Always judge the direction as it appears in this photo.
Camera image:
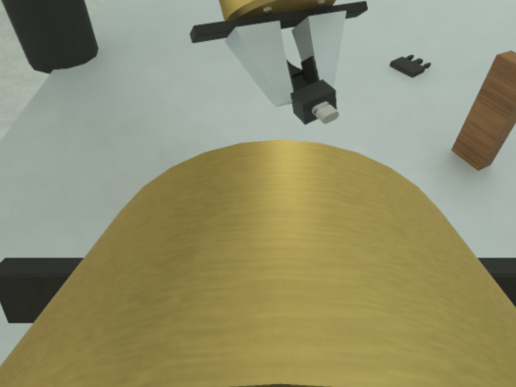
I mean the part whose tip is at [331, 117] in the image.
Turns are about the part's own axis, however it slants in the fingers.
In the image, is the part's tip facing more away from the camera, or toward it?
Toward
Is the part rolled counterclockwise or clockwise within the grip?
Counterclockwise
